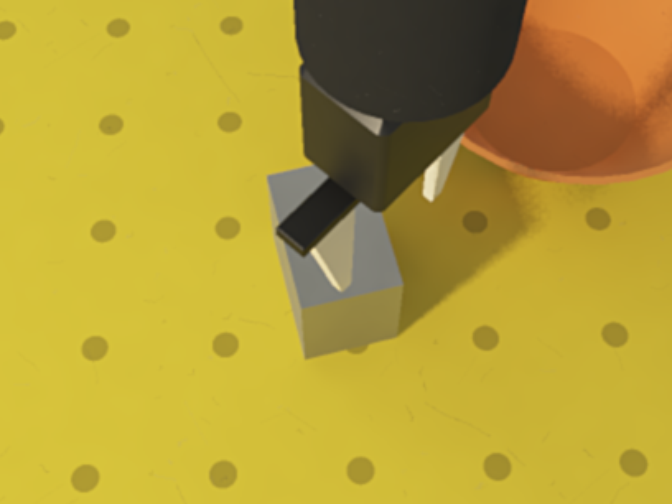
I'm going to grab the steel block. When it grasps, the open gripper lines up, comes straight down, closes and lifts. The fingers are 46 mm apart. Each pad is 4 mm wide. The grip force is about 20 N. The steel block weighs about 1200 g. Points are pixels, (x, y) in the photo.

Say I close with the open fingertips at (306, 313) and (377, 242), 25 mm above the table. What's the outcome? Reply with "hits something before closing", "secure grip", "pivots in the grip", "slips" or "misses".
hits something before closing
